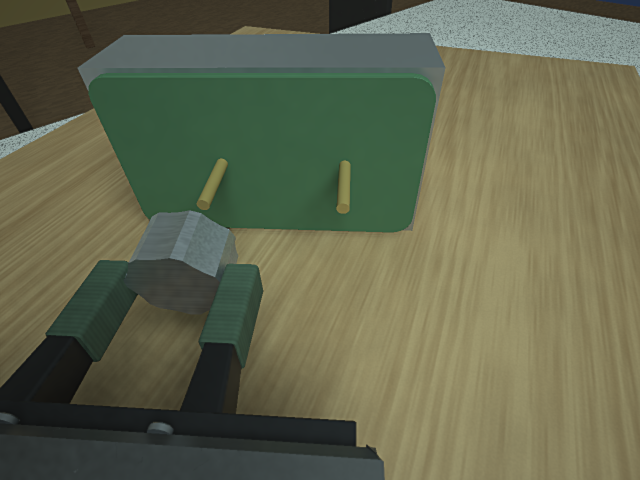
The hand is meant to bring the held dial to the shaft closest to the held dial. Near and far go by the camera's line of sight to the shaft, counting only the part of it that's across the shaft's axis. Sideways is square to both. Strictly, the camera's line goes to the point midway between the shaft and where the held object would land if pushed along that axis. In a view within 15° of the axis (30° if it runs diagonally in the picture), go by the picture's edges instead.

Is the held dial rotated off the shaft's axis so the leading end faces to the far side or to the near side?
Near side

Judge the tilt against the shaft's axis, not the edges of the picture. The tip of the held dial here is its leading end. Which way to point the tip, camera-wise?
Away from the camera.

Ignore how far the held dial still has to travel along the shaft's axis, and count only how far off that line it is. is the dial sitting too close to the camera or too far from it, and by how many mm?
too close to the camera, 2.9 mm

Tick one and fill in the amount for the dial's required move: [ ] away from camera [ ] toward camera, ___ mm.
Away from camera, 2.9 mm
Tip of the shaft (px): (203, 205)
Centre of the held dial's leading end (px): (193, 241)
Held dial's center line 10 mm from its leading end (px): (185, 264)
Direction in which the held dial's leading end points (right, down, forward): [0.07, -0.75, 0.65]
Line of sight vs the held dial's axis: 54°
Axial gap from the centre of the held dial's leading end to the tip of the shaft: 21.7 mm
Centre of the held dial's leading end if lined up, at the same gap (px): (185, 244)
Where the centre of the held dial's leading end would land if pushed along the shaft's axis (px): (210, 202)
